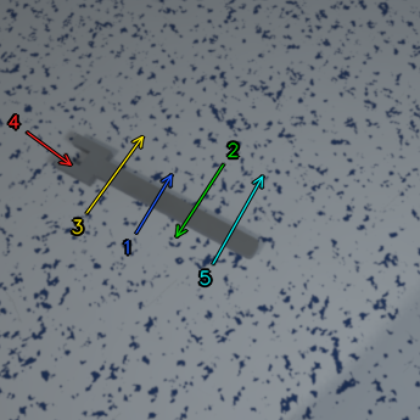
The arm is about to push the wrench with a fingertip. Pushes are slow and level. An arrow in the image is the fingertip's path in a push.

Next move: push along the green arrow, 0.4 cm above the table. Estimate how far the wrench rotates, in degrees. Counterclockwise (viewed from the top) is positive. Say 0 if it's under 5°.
-23
